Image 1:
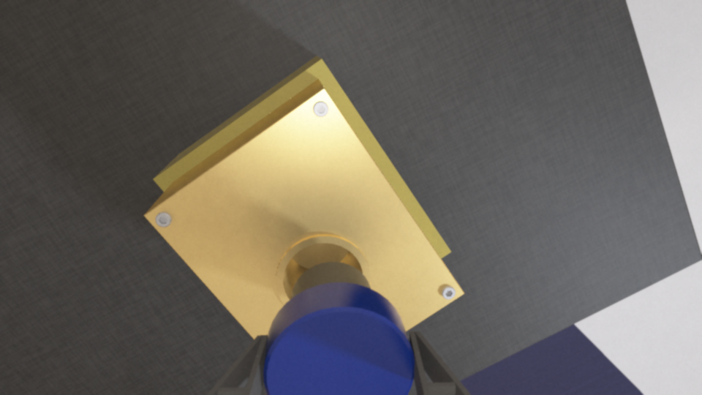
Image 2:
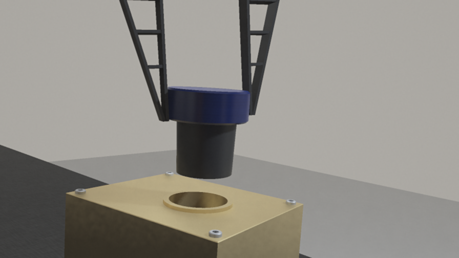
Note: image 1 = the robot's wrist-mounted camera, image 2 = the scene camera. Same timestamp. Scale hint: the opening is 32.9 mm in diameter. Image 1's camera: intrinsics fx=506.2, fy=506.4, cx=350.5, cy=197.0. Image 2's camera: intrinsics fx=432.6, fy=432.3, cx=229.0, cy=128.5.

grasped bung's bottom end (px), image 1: [331, 298]
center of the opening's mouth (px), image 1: [323, 280]
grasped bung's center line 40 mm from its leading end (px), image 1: [339, 363]
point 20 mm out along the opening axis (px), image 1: [326, 304]
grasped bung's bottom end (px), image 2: [204, 172]
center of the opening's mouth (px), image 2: [198, 199]
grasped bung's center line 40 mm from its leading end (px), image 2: [208, 100]
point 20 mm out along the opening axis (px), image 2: [200, 163]
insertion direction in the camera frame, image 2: [-0.07, 0.99, 0.11]
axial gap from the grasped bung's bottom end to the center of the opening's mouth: 0.0153 m
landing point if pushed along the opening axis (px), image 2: [202, 199]
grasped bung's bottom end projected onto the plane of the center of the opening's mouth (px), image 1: [329, 280]
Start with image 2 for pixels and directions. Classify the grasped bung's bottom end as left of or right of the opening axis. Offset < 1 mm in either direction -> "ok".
right
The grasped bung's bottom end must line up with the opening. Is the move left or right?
left
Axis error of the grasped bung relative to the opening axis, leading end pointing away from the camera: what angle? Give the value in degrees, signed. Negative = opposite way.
1
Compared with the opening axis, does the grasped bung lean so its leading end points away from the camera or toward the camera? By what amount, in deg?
away, 1°
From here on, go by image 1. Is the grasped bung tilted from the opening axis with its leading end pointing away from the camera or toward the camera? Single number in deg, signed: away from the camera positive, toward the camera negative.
-1
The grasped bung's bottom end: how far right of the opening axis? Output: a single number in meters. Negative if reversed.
0.0023
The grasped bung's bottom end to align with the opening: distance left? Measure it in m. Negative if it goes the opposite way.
0.0023
